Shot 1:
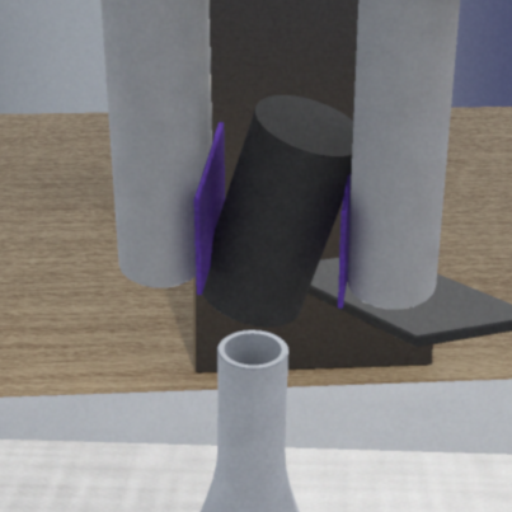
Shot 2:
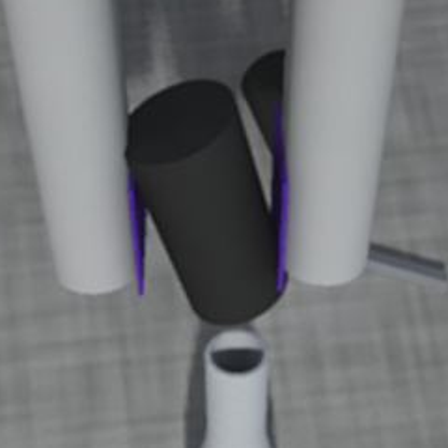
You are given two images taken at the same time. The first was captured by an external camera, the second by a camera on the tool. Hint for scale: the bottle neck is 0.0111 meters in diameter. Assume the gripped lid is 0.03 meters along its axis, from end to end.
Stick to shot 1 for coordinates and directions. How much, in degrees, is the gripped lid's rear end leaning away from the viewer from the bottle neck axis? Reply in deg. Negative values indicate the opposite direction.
-3

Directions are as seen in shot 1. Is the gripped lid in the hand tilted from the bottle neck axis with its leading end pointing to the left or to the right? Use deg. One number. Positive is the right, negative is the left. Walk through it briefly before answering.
Leading end at [249, 295]
30 mm back along its center line: [309, 127]
If it were straight, that would be at [251, 114]
The difference has a component of 57.9 px to the right
At about 7.07 px/mm, that's 57.9 / 7.07 = 8.2 mm
Its rear end leans asin(8.2 / 30) = 16° that way, so its leading end points to the left
So: -16
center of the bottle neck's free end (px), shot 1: [252, 348]
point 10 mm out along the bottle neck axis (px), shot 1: [253, 294]
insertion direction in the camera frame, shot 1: [0.00, 0.88, 0.48]
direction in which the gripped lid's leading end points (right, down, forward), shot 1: [-0.27, 0.82, 0.51]
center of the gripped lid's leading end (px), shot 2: [238, 287]
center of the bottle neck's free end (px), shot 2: [237, 352]
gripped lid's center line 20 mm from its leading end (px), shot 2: [200, 185]
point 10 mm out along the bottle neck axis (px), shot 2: [237, 309]
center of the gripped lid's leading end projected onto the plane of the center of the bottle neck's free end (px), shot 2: [238, 339]
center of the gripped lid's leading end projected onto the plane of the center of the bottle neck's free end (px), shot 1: [248, 359]
